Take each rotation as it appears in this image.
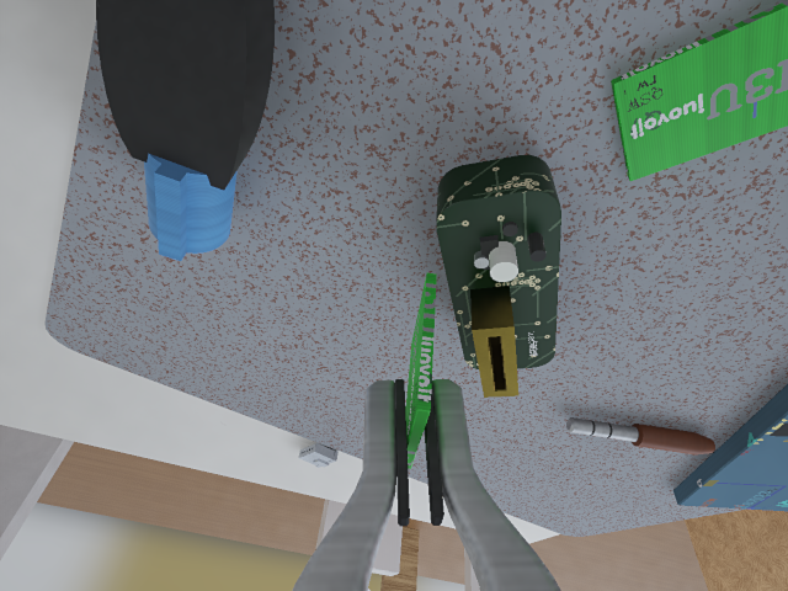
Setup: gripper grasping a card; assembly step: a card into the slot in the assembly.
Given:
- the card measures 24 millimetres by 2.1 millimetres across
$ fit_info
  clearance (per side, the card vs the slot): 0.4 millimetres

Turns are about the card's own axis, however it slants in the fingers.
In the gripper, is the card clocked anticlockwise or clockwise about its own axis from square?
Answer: clockwise

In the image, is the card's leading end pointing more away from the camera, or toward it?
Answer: away
